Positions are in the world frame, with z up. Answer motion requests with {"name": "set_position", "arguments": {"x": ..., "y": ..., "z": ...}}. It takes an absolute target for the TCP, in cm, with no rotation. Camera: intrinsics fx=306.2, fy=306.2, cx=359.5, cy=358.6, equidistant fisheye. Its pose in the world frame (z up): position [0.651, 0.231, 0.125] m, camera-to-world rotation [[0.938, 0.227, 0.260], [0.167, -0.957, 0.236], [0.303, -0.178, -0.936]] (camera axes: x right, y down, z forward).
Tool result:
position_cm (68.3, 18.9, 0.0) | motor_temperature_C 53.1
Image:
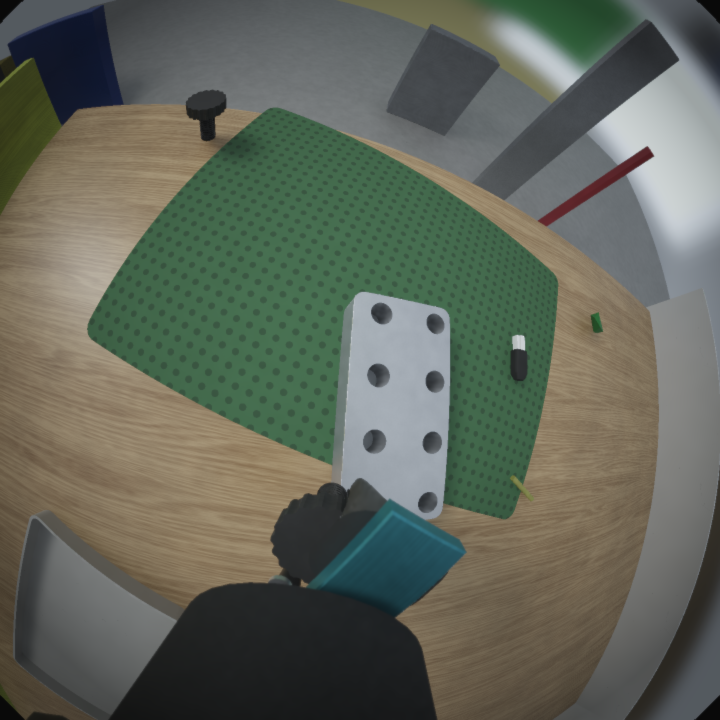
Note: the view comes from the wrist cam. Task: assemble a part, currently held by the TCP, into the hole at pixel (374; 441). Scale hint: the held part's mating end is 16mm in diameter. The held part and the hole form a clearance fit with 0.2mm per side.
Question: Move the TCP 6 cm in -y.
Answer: {"name": "set_position", "arguments": {"x": 68.3, "y": 12.9, "z": 0.0}}

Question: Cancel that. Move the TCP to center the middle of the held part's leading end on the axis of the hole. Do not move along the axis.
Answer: {"name": "set_position", "arguments": {"x": 71.5, "y": 22.0, "z": 0.0}}
